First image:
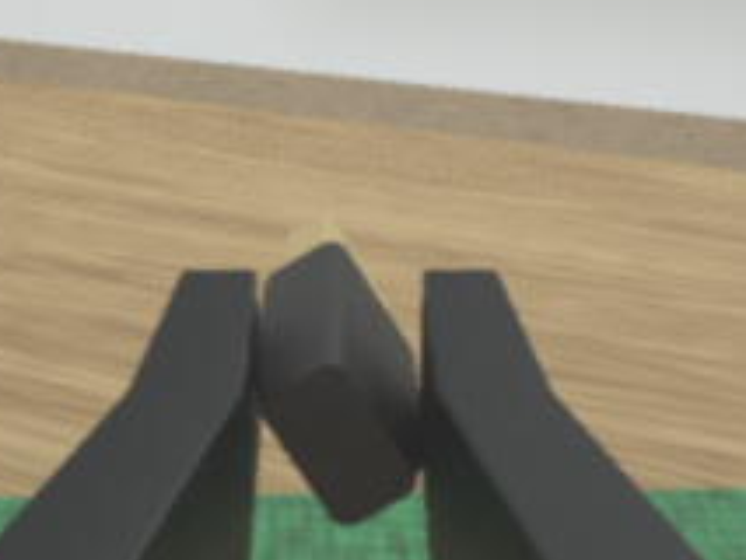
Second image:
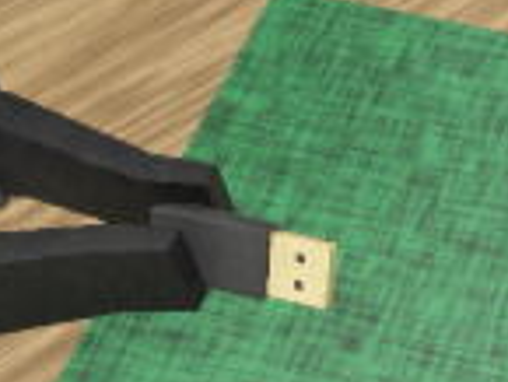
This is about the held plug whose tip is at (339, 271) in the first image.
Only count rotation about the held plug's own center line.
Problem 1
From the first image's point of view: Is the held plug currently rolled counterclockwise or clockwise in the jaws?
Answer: counterclockwise
